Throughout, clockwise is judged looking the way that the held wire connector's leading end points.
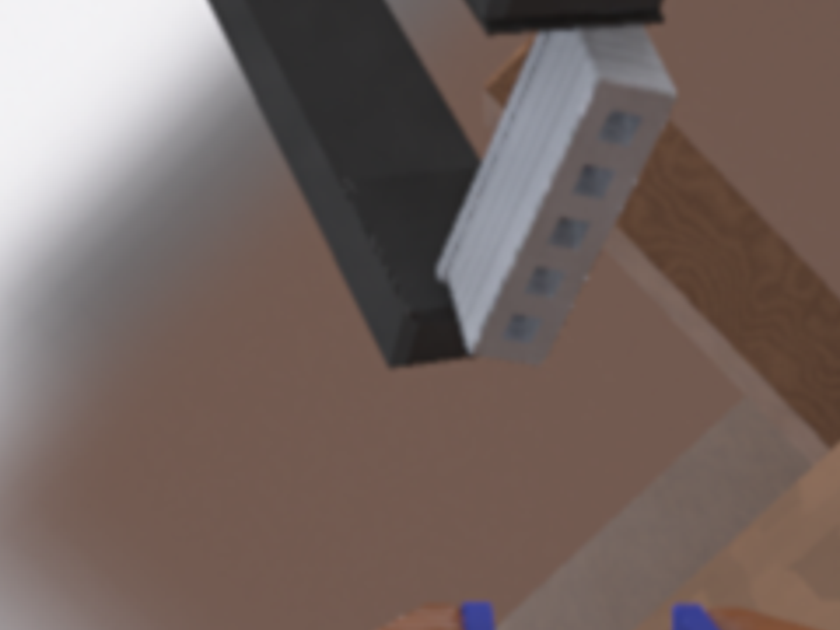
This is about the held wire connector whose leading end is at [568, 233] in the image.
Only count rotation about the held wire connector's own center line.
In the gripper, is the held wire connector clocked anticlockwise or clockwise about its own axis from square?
anticlockwise
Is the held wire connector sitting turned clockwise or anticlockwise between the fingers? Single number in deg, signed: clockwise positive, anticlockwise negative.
-9
